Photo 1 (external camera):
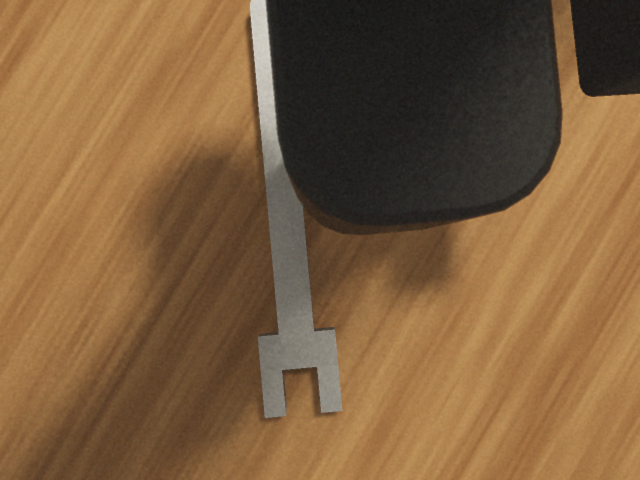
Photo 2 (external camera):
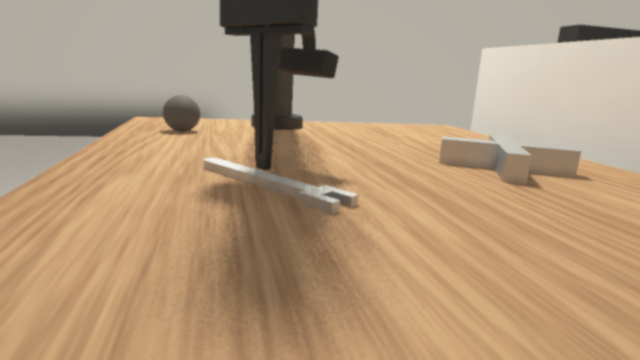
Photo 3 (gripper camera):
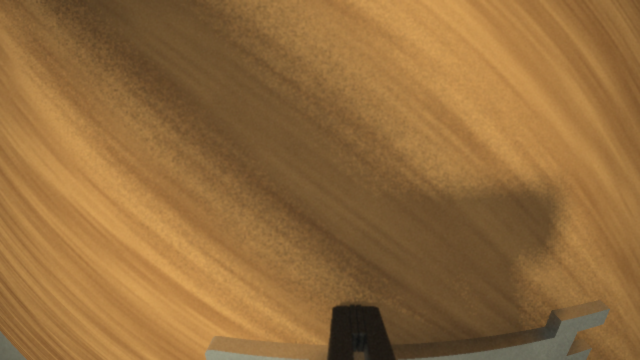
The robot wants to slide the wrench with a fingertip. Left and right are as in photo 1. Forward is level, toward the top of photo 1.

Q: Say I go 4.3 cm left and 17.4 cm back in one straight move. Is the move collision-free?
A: No
